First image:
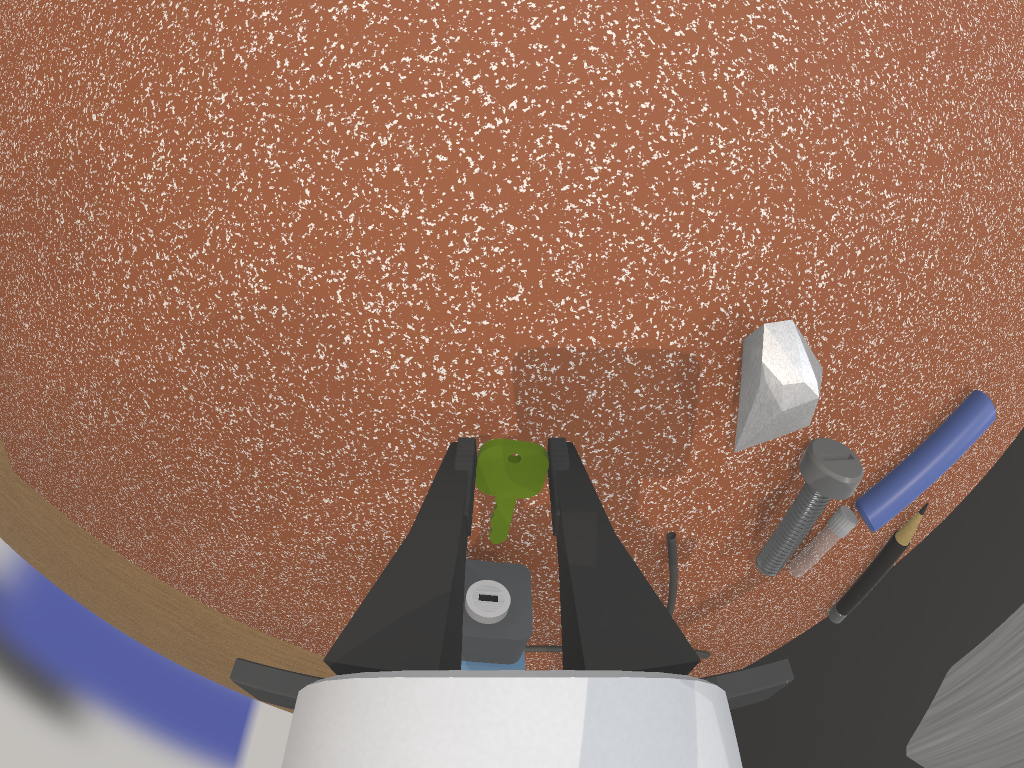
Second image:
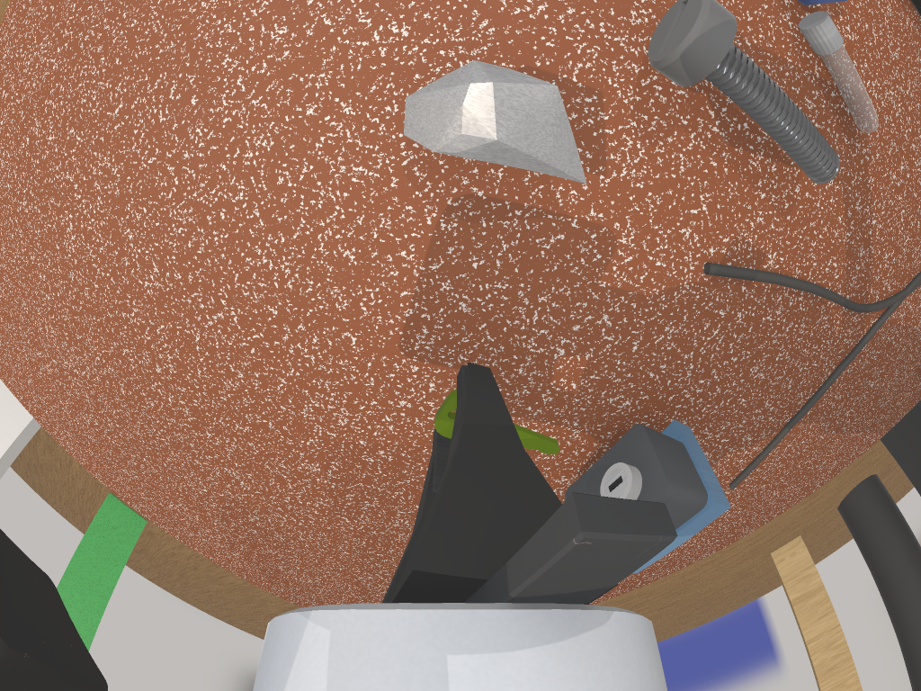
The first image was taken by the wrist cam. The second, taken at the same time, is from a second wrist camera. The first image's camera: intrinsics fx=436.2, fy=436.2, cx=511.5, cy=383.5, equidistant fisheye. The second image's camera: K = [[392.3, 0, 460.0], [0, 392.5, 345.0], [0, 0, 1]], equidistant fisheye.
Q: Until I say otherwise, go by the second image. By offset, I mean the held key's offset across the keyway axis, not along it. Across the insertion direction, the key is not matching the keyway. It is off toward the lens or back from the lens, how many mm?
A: Back from the lens, 8 mm.
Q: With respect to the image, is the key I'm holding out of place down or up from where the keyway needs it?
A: up
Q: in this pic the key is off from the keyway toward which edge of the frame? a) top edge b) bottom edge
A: a
